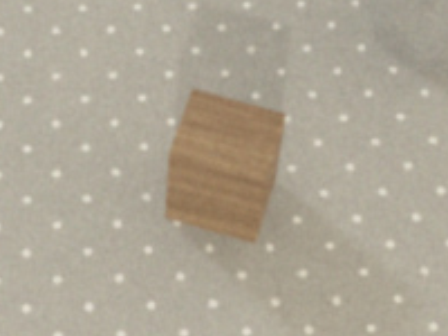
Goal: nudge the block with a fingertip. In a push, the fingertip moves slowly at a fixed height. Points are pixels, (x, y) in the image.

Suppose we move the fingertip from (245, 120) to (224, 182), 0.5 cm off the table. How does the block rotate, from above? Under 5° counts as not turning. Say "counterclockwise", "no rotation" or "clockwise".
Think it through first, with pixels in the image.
In the image, it goes mostly down.
The center of mass is at (224, 166). Projected to the push's height, it's at (221, 193).
The push's line passes through the center of mass.
Pushing down, through the center of mass, slides it with almost no turn.
Answer: no rotation
